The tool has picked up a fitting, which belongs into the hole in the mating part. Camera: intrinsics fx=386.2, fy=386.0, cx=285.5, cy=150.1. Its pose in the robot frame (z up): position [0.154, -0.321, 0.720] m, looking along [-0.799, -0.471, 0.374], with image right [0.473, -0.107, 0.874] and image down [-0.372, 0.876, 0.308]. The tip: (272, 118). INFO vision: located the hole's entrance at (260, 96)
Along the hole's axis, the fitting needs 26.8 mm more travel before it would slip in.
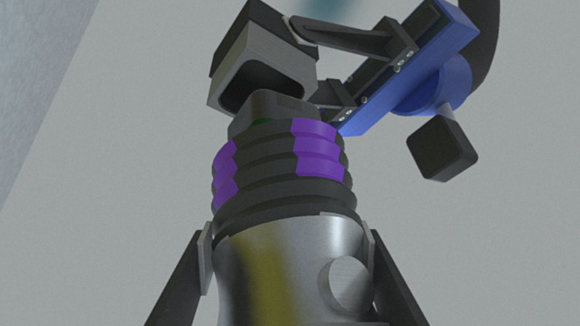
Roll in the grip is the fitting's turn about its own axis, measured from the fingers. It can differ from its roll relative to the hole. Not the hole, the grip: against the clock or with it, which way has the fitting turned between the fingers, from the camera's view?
with
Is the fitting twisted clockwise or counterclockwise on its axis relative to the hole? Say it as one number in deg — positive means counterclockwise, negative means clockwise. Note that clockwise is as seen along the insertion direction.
5
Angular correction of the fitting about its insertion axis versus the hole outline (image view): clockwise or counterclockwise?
clockwise
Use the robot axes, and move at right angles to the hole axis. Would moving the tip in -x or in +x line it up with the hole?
-x
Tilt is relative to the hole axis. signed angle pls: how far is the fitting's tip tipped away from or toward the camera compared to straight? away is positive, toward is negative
-9°
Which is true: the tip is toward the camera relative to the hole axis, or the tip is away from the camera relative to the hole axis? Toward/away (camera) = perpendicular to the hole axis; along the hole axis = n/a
toward
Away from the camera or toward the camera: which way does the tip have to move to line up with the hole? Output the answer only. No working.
away
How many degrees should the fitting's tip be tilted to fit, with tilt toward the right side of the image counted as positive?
6°
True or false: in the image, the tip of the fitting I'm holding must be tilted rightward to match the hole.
True
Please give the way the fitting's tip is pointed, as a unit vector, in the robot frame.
[-0.18, -0.97, -0.13]
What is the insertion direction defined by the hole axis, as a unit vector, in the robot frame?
[-0.28, -0.96, 0.03]
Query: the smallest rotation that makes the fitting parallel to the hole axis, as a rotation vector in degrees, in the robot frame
[-9, 2, -6]
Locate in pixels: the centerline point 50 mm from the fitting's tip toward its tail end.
(284, 232)
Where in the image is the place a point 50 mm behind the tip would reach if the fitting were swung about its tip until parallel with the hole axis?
(269, 221)
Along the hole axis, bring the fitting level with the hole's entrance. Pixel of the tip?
(273, 79)
